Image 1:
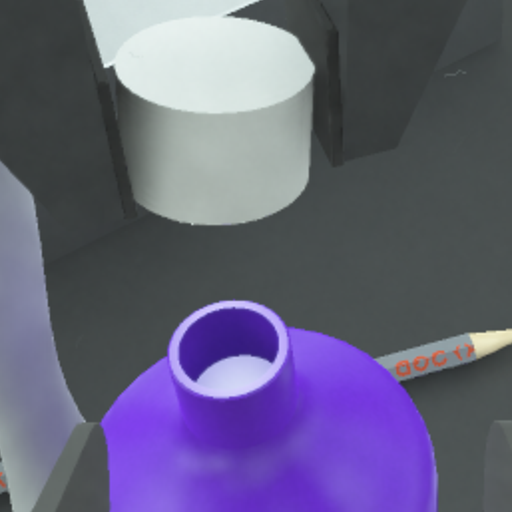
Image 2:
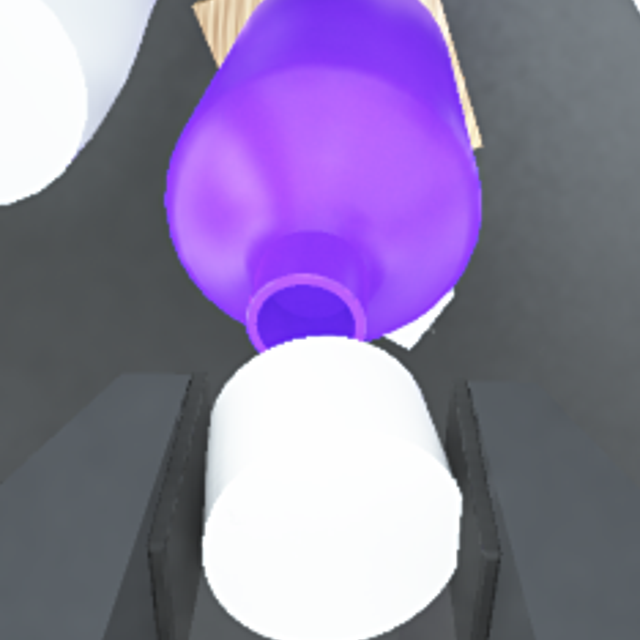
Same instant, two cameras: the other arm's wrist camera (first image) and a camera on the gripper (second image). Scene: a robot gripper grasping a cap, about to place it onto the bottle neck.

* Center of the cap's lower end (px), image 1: x=215, y=170
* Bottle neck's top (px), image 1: x=228, y=347
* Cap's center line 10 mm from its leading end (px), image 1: x=215, y=98
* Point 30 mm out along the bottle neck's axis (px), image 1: x=192, y=186
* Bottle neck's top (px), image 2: x=305, y=326
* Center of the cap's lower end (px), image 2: x=318, y=432
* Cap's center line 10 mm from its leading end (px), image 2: x=330, y=501
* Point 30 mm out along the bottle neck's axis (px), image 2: x=279, y=509
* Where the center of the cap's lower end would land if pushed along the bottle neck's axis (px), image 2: x=333, y=289
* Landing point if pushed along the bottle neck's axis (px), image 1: x=242, y=305
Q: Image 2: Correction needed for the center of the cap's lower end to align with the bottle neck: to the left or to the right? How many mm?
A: 3.0 mm left
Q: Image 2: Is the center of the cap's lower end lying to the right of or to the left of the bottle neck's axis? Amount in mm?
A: 3.0 mm right
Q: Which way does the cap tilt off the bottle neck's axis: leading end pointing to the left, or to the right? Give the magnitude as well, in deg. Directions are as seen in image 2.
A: 10° left
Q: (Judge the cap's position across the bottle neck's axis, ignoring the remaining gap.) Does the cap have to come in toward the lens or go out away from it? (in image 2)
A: out
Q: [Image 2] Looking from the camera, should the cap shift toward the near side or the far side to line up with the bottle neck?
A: Far side
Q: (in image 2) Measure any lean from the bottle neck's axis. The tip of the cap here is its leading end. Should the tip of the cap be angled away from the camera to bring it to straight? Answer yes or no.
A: no
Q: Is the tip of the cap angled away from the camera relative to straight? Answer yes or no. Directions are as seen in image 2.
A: yes
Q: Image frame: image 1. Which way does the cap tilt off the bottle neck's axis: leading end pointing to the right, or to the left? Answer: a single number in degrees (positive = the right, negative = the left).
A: -9
